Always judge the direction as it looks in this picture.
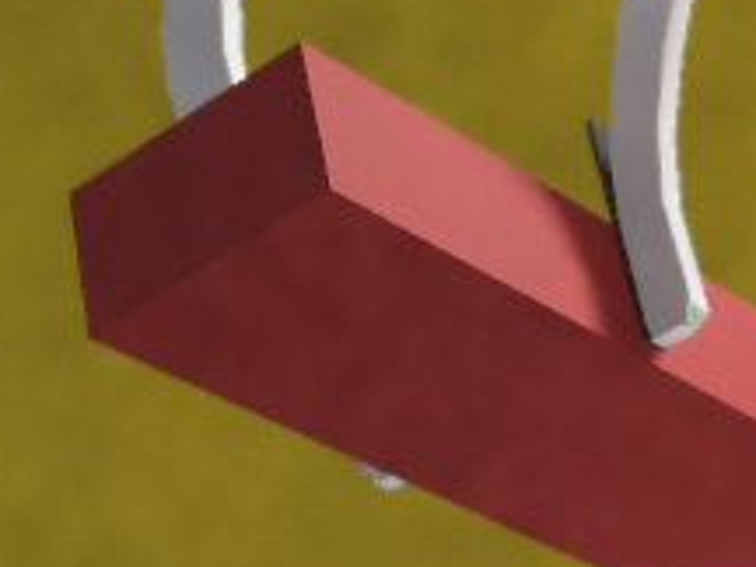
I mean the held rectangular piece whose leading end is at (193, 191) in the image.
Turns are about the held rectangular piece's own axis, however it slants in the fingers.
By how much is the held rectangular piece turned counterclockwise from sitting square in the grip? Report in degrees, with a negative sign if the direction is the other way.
+1
